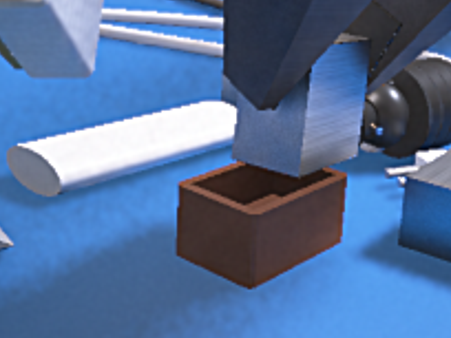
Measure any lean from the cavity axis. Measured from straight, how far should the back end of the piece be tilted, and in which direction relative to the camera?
5°, toward the camera

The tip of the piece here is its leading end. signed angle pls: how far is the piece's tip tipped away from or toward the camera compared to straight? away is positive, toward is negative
-5°

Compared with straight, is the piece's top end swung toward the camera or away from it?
The top end is swung away from the camera.

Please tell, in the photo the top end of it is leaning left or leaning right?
right

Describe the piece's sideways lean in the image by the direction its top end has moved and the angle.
Right, 3°

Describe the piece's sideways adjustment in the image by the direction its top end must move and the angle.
Left, 3°

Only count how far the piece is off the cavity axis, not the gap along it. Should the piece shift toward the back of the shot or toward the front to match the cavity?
Toward the front

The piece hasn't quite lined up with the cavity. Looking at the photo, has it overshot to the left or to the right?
It has overshot to the right.

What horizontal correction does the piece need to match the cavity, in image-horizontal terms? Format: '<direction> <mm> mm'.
left 8.0 mm
